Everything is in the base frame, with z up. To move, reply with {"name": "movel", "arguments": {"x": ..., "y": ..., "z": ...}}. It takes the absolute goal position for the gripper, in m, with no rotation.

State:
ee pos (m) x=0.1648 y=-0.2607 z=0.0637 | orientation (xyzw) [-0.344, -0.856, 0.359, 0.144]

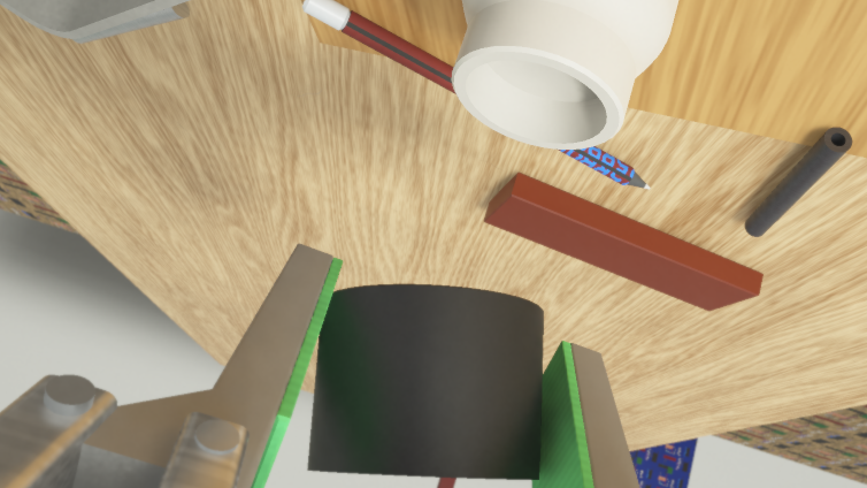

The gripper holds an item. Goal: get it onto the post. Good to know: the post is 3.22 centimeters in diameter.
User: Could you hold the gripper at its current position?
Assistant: {"name": "movel", "arguments": {"x": 0.1648, "y": -0.2607, "z": 0.0637}}
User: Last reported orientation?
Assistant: [-0.344, -0.856, 0.359, 0.144]
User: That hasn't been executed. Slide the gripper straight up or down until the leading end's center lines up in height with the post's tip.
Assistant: {"name": "movel", "arguments": {"x": 0.1648, "y": -0.2607, "z": 0.0219}}
